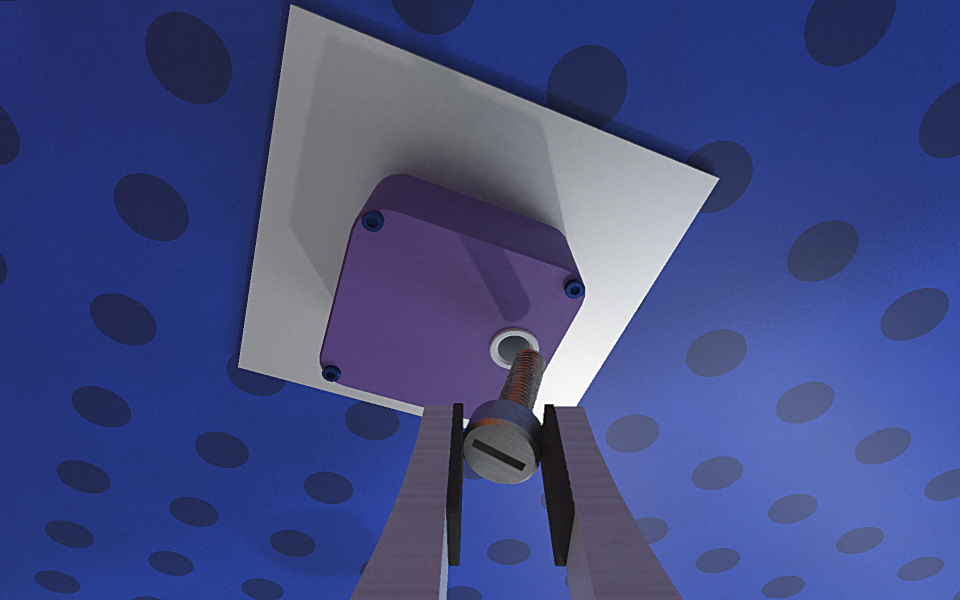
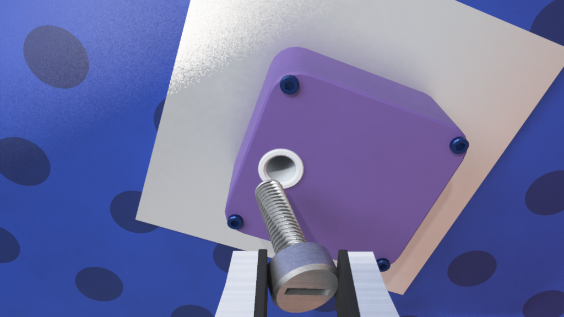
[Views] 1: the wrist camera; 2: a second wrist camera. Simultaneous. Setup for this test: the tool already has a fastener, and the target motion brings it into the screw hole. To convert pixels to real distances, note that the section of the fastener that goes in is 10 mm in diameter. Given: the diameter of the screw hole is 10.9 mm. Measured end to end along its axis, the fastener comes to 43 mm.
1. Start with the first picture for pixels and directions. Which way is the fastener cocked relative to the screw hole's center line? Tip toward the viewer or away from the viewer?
away

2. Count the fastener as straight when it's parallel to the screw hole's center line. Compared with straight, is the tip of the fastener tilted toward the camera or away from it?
The tip is tilted 9.1° away from the camera.

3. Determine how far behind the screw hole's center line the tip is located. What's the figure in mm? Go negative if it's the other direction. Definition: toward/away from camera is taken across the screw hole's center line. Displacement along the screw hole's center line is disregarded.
-1.7

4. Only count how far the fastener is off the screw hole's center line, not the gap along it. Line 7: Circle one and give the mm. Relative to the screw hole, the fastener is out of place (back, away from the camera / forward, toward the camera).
Forward, toward the camera, 1.7 mm

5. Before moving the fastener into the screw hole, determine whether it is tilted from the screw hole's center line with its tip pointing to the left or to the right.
right

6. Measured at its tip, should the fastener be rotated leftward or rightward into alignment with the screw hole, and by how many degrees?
Leftward, 14.2°
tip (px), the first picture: (530, 362)
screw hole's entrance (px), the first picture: (514, 350)
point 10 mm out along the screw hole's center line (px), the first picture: (516, 369)
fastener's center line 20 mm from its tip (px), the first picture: (517, 398)
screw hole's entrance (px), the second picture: (281, 170)
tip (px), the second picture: (268, 190)
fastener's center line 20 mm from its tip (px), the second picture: (284, 231)
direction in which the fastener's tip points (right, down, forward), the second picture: [-0.27, -0.56, 0.78]
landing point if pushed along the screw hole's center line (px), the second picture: (269, 176)
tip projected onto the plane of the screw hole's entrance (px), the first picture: (527, 344)

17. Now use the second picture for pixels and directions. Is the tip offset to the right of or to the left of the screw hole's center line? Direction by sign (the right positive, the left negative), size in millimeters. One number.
-4.2

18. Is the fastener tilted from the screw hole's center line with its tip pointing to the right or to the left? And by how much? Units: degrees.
left, 15.6°

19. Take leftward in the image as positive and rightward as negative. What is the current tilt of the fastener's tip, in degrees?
15.6°
